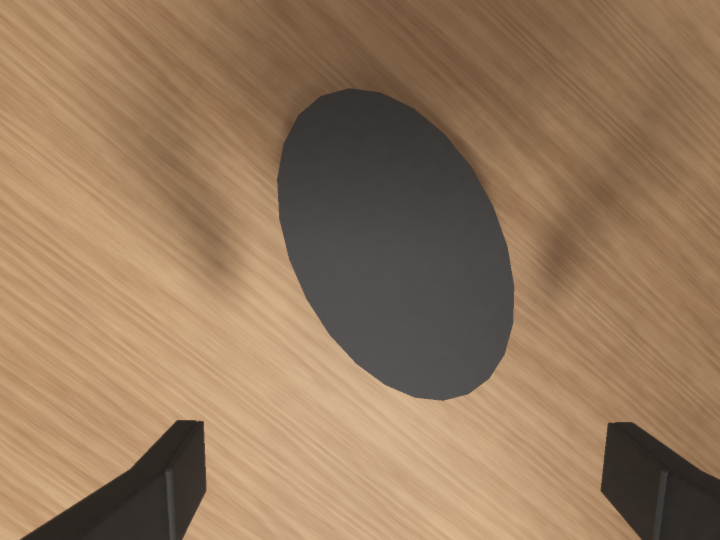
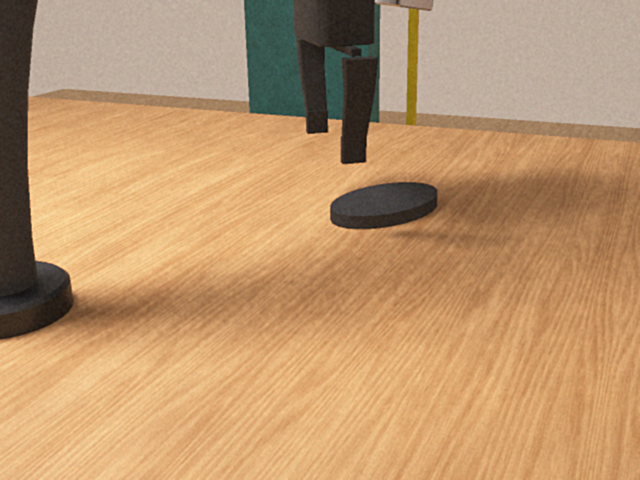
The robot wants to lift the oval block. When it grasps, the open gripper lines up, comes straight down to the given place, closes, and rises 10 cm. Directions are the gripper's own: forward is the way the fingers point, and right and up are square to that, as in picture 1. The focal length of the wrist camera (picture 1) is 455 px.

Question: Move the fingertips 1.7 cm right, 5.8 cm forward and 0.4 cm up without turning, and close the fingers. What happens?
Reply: It slips out as the fingers close.

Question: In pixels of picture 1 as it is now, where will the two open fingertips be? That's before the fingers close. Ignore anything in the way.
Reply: (296, 361) and (566, 363)

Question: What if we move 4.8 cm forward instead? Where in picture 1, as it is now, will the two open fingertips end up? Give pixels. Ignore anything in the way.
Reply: (247, 381) and (532, 383)

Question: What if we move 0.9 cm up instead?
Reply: (204, 423) and (606, 424)
